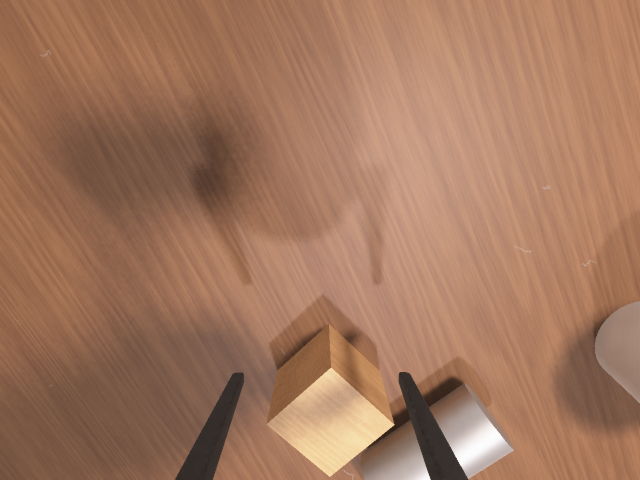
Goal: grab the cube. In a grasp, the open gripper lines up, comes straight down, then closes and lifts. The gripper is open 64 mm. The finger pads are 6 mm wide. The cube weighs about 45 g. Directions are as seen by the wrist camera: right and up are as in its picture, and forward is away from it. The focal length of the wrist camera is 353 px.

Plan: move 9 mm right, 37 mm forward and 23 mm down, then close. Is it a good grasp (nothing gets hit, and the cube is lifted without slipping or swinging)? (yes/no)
no

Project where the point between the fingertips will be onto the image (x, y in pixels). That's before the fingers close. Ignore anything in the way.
(339, 394)

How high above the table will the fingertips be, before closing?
22 mm
